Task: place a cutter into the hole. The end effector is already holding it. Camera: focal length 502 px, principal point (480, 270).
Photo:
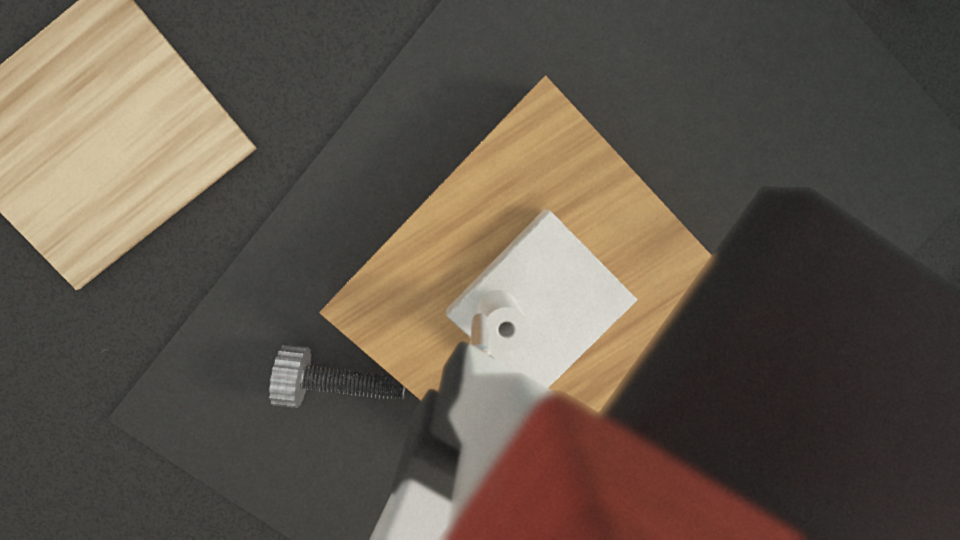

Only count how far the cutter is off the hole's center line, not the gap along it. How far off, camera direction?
8.6 mm too close to the camera.
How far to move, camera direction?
8.6 mm away from the camera.
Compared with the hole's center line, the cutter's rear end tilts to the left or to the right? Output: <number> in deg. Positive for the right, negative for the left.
-4
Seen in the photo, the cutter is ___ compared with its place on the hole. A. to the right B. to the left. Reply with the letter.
B
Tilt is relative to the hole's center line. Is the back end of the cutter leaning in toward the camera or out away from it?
toward
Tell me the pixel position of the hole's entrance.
(506, 329)
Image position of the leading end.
(479, 320)
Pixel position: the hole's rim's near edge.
(503, 322)
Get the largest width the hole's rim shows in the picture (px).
17
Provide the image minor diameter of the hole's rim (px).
16
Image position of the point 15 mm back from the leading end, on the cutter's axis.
(479, 333)
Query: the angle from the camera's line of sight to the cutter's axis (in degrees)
16
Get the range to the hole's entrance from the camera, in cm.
18.6 cm
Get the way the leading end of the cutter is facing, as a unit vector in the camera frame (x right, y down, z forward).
[0.00, -0.18, 0.98]
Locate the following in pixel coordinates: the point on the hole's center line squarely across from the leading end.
(508, 335)
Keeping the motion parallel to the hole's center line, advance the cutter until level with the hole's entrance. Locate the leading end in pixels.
(478, 316)
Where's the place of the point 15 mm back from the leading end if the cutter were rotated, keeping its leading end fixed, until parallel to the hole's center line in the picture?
(483, 333)
